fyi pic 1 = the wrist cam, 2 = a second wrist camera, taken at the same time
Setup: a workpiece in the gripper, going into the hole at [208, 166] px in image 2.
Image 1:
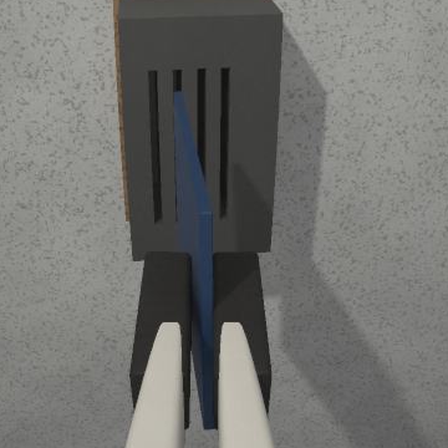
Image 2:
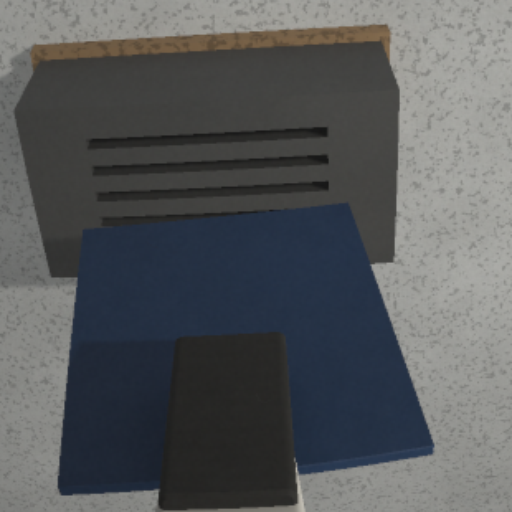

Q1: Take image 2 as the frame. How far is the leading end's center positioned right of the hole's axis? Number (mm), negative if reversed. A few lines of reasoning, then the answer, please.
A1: Leading end at (216, 220), hole at (208, 166)
Gap along the axis ≈ 21.7 mm
Pushed straight in, it lands at (219, 160)
Its miss has a component of 10.6 px right
Scale that way ≈ 4.84 px/mm
Offset = 10.6 / 4.84 = 2.2 mm
So: 2.2
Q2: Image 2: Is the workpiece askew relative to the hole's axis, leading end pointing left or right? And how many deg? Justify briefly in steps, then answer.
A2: Leading end at (216, 220)
20 mm back along its center line: (224, 289)
If it were straight, that would be at (213, 290)
The difference has a component of 11.3 px right
At about 6.09 px/mm, that's 11.3 / 6.09 = 1.9 mm
Its tail end leans asin(1.9 / 20) = 5° that way, so its leading end points left
So: Left, 5°
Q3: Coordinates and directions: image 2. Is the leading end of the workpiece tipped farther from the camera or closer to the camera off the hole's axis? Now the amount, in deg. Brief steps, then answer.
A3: Leading end at (216, 220)
20 mm back along its center line: (224, 289)
If it were straight, that would be at (213, 290)
The difference has a component of 1.1 px closer to the camera
At about 4.61 px/mm, that's 1.1 / 4.61 = 0.2 mm
Its tail end leans asin(0.2 / 20) = 1° that way, so its leading end points farther from the camera
So: Farther, 1°
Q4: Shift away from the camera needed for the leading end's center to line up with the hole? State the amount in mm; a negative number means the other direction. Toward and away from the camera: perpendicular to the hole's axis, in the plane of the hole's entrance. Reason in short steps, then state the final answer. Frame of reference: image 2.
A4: Image 2: leading end at (216, 220), hole at (208, 166)
Image 1: leading end at (179, 184), hole at (178, 151)
Let g be the gap along the axis, d the offset away from image 2's camera, and s the offset to the right in image 2
s ≈ 2.2 mm
In image 2 it looks 10.0 mm out along the axis: 0.52 g + 0.85 d - 0.01 s = 10.0
In image 1 it looks -1.0 mm across the axis (right is positive): 0.97 d + 0.25 s = -1.0
Solving: g = 21.9 mm, d = -1.6 mm
So: 1.6
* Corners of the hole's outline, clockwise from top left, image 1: (172, 69), (181, 69), (184, 222), (176, 222)
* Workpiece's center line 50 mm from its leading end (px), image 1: (201, 305)
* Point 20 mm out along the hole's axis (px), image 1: (184, 188)
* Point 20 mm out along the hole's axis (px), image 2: (204, 221)
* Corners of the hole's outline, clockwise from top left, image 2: (90, 166), (328, 154), (328, 164), (91, 176)
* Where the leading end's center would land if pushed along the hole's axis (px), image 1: (173, 144)
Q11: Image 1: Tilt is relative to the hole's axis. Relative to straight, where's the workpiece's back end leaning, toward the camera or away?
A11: It's leaning toward the camera.
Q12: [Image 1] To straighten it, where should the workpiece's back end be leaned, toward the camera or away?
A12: It should be leaned away from the camera.
